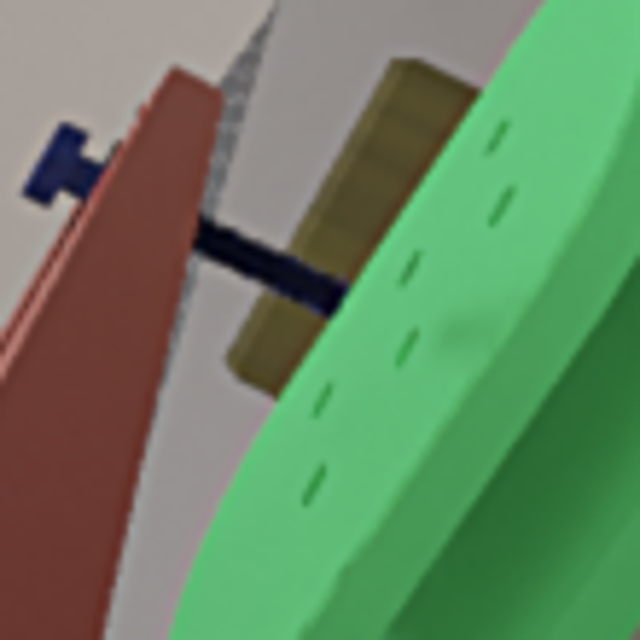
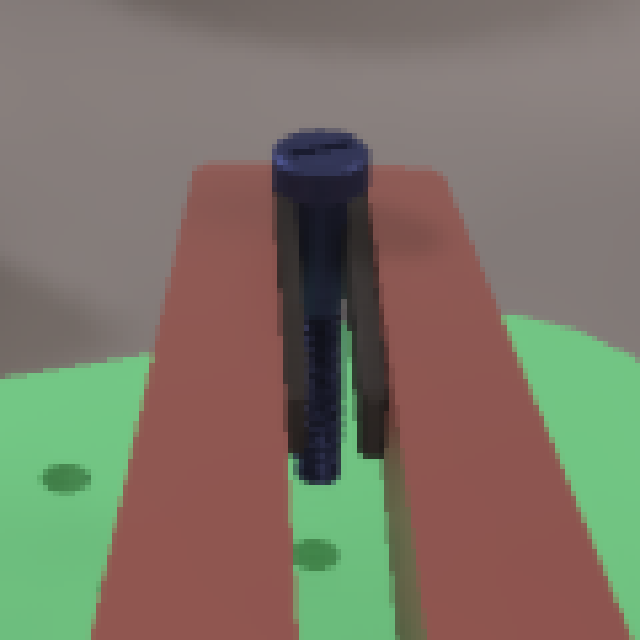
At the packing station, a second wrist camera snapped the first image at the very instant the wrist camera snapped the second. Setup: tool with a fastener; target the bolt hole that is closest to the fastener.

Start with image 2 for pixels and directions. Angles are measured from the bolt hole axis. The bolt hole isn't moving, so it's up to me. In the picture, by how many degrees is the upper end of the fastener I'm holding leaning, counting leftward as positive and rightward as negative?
2.1°
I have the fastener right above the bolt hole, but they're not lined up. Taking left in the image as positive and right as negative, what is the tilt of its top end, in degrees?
2.1°
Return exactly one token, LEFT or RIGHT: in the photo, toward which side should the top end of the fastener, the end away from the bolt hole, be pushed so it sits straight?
RIGHT
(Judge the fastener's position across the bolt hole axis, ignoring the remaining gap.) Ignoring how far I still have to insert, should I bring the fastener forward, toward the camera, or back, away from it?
I should bring it forward.
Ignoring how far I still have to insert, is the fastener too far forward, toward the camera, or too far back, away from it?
It's too far back.
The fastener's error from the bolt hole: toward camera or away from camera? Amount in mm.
Away from camera, 0.9 mm.
